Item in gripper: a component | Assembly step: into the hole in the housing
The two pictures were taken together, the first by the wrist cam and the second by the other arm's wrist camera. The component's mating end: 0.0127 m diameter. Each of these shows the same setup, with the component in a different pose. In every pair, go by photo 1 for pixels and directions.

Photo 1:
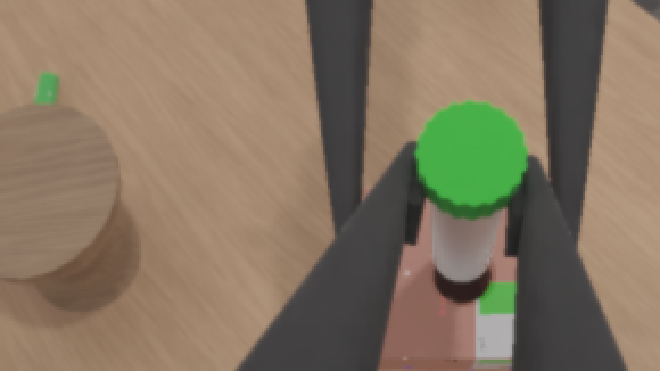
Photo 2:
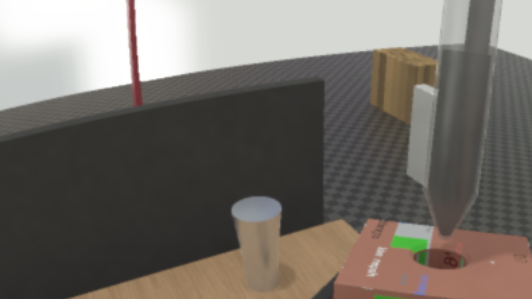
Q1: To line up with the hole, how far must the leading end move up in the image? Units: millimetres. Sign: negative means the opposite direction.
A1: -2

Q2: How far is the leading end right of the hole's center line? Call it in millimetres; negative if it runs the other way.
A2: -1

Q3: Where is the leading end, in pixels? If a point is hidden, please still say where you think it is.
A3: x=460, y=263

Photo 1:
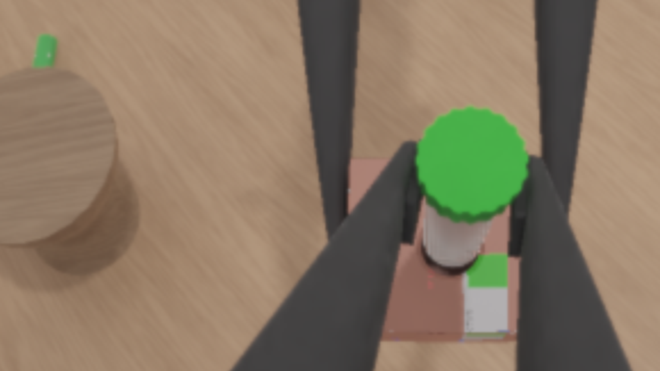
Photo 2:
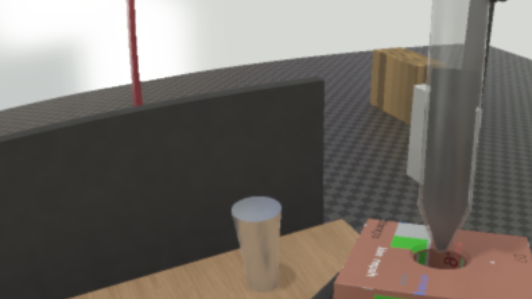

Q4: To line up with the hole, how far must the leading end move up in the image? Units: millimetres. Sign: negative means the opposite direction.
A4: 0

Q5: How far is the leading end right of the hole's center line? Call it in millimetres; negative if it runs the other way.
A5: 0

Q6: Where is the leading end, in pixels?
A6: x=450, y=245

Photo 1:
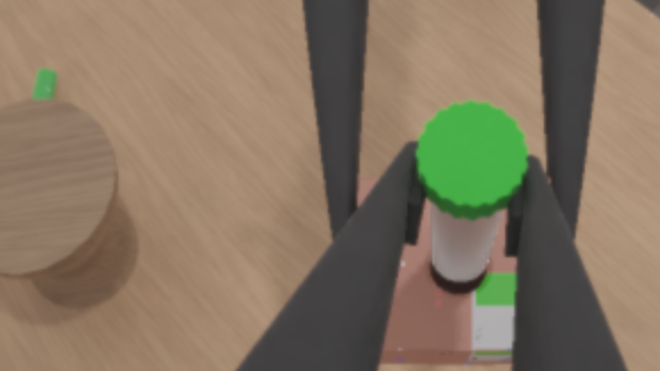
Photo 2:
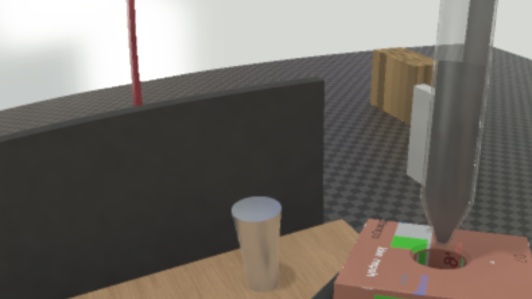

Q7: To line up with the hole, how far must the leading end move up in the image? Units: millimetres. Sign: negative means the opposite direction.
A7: 0

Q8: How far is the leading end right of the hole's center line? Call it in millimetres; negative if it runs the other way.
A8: 0

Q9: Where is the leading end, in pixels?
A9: x=458, y=263

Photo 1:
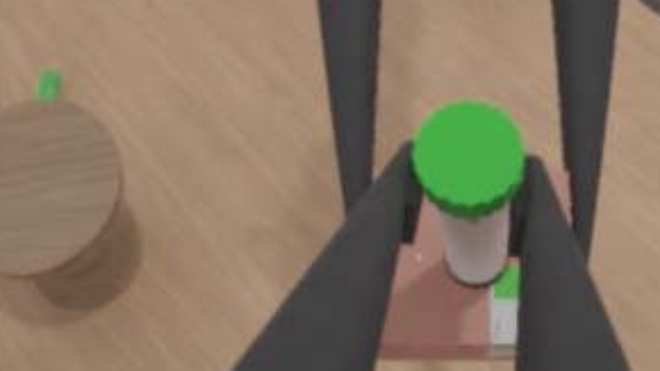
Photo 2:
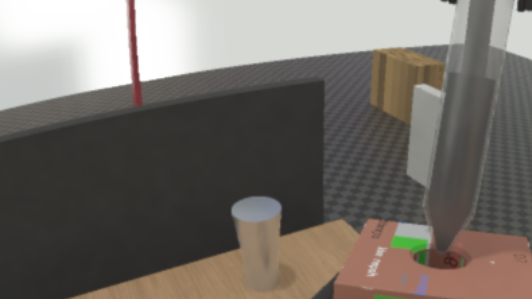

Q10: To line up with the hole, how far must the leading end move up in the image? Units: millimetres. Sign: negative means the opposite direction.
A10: 2

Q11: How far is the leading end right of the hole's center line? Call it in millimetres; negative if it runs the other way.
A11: 0

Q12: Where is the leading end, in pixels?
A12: x=476, y=265

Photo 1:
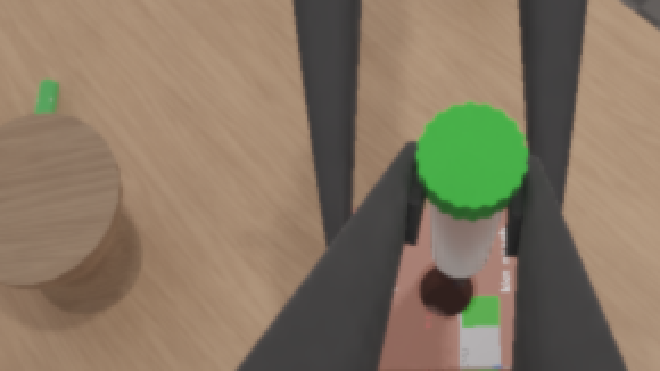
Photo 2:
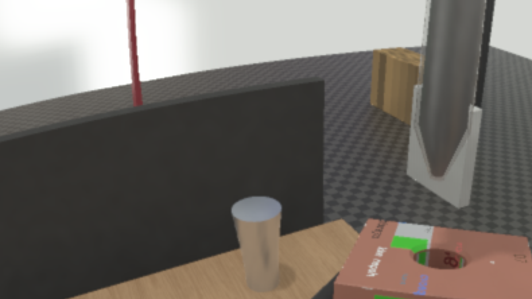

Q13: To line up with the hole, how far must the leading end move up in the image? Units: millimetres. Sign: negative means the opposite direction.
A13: -4

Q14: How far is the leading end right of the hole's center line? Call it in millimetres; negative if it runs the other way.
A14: 3

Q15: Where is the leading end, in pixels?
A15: x=459, y=258
